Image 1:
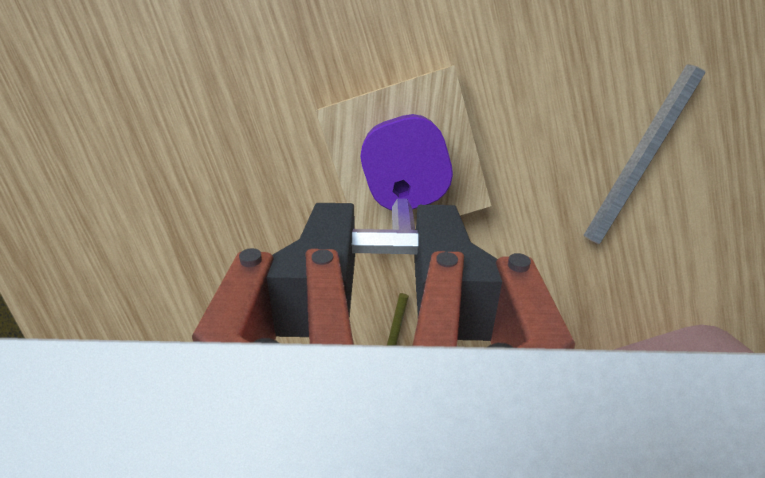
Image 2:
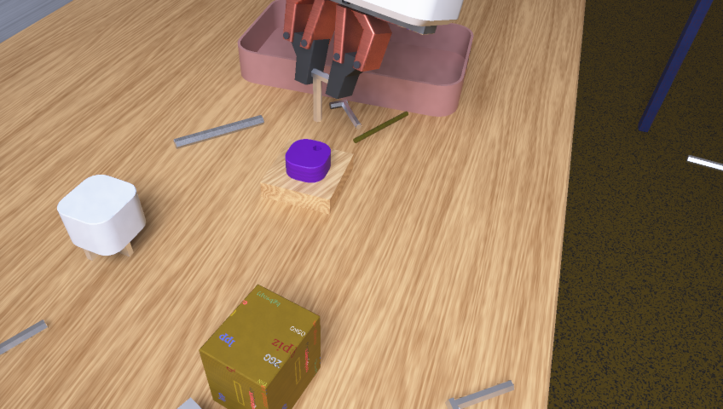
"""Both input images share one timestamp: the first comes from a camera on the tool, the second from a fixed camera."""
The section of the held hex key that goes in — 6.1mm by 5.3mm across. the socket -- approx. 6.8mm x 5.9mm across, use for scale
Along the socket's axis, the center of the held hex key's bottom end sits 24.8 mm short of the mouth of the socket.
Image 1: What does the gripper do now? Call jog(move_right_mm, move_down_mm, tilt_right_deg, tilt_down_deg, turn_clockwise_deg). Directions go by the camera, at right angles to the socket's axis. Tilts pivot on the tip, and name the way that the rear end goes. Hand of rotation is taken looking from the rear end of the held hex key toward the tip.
jog(0.4, -0.4, 0, 0, -18)
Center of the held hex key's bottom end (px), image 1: (402, 206)
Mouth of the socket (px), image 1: (401, 188)
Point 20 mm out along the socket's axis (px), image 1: (403, 202)
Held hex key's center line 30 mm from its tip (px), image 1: (404, 234)
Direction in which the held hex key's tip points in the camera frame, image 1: [0.02, -0.29, 0.96]
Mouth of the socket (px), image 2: (317, 148)
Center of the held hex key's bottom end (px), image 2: (317, 120)
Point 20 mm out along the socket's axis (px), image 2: (316, 125)
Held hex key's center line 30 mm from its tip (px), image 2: (317, 82)
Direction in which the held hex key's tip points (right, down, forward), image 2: [-0.05, 0.71, 0.70]
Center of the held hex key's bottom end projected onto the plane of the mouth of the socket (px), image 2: (317, 148)
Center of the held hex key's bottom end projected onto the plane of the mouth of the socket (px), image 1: (400, 189)

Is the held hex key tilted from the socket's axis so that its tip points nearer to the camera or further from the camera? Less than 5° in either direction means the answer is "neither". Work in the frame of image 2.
neither

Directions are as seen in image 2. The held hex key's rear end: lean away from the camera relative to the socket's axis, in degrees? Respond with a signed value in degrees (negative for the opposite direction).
0
